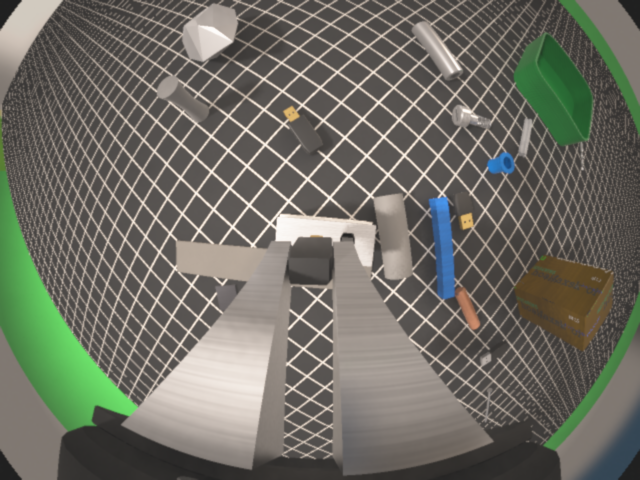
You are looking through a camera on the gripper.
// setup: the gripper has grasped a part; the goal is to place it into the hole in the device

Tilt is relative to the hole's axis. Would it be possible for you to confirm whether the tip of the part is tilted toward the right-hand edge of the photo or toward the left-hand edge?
It is tilted toward the right-hand edge.
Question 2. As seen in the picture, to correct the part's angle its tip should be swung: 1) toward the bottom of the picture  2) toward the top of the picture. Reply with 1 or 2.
1
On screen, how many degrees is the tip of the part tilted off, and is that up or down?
5.8°, up
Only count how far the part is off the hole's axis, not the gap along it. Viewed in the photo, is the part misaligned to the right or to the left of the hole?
Left
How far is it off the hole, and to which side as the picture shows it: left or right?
17 mm to the left
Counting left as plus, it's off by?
17 mm
